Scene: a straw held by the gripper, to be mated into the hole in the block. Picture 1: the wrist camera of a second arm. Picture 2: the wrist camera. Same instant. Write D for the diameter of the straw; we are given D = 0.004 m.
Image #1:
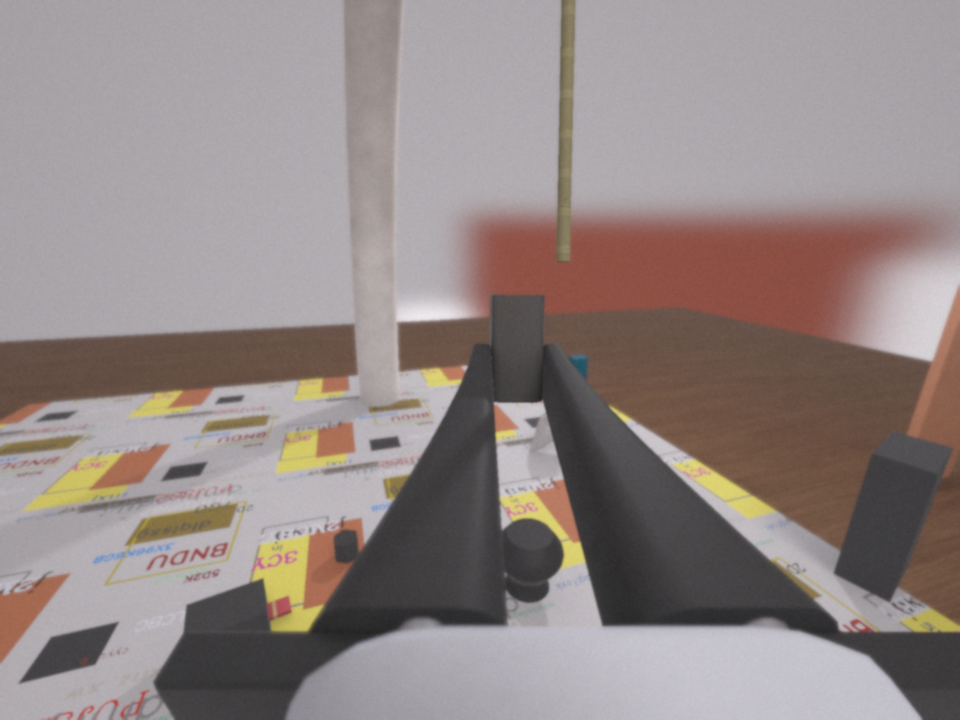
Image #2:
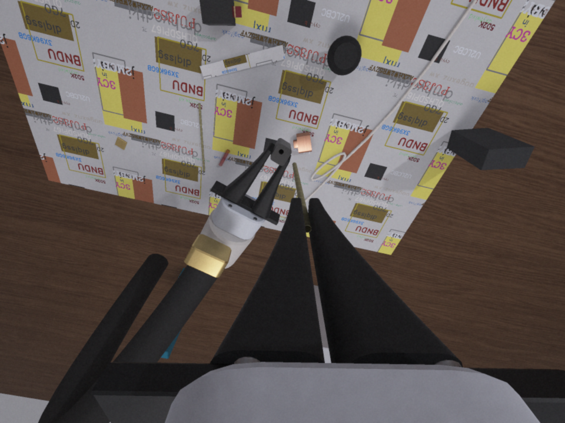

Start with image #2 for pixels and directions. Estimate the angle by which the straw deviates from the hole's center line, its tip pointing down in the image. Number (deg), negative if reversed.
+2
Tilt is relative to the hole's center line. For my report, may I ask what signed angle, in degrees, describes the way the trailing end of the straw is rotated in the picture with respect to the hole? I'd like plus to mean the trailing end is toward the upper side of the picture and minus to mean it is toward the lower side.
+2°
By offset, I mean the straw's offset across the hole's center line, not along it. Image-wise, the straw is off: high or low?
Low
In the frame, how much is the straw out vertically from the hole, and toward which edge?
9.4 mm, toward the bottom edge
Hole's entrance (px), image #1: (511, 294)
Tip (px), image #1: (563, 261)
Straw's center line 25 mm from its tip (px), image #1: (564, 174)
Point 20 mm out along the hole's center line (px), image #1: (512, 227)
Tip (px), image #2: (294, 164)
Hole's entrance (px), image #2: (281, 151)
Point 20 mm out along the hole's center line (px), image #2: (281, 156)
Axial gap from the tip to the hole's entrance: 10.0 mm
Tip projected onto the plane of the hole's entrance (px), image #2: (294, 161)
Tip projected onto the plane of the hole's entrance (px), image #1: (561, 295)
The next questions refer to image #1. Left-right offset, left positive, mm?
-15.5 mm
